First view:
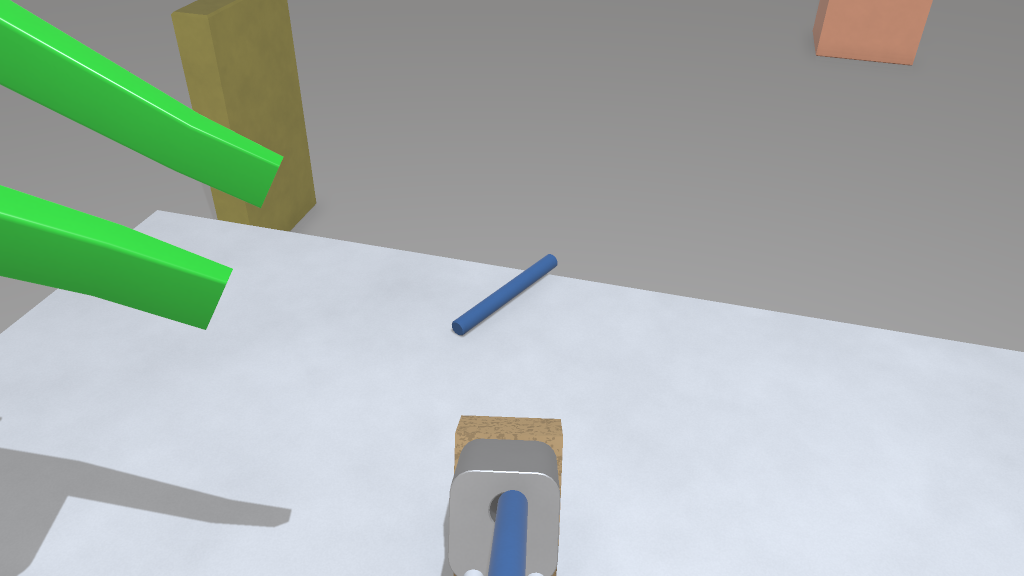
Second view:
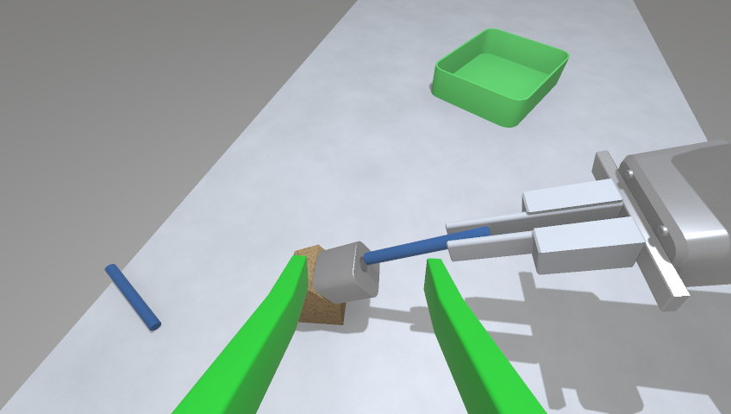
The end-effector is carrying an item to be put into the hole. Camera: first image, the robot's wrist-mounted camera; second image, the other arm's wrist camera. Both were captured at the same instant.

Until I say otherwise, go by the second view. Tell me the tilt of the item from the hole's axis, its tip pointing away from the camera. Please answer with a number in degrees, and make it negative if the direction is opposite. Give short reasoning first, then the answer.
If it were straight, the item would be seen about 61° from end-on
It's seen about 62° from end-on
Its back end leans 62 - 61 = 1° away from the camera, so its tip points toward the camera
Answer: -1
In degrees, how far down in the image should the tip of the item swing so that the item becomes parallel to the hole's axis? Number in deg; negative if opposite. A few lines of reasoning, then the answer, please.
Tip at x=366, y=259
50 mm back along its center line: x=441, y=243
If it were straight, that would be at x=440, y=241
The difference has a component of 1.7 px down in the image
At about 1.75 px/mm, that's 1.7 / 1.75 = 1.0 mm
Its back end leans asin(1.0 / 50) = 1° that way, so its tip points up in the image
Answer: 1
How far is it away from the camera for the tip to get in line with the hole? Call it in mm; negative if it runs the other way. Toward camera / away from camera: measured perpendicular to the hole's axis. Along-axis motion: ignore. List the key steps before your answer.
The second view: tip at x=366, y=259, hole at x=364, y=264
The first view: tip at x=512, y=503, hole at x=507, y=510
Let g be the gap along the axis, d the offset away from the second view's camera, and s the offset downward in the second view
s ≈ -3.0 mm
In the second view it looks 2.1 mm out along the axis: 0.87 g + 0.49 d = 2.1
In the first view it looks 1.2 mm across the axis (right is positive): 0.6 d - 0.8 s = 1.2
Solving: g = 3.5 mm, d = -2.0 mm
Answer: 2.0
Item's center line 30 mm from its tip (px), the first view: x=508, y=553
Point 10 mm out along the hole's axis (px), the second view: x=377, y=261
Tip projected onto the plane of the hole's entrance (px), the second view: x=361, y=260
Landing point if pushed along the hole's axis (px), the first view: x=513, y=499
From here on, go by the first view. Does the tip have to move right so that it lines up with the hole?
No
